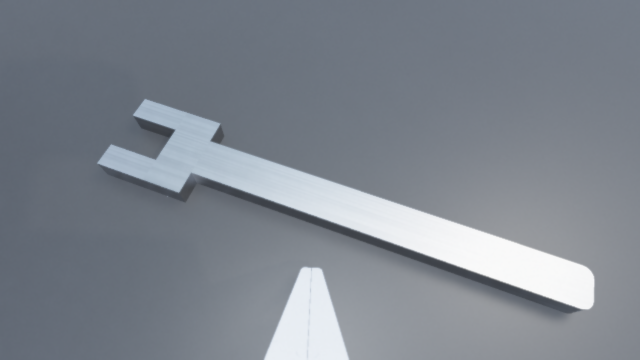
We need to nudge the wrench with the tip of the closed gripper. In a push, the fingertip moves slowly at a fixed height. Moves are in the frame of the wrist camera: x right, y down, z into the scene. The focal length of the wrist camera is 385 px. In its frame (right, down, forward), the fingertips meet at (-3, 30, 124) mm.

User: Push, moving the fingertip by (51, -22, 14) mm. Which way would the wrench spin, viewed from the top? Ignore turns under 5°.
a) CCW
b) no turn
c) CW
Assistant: a
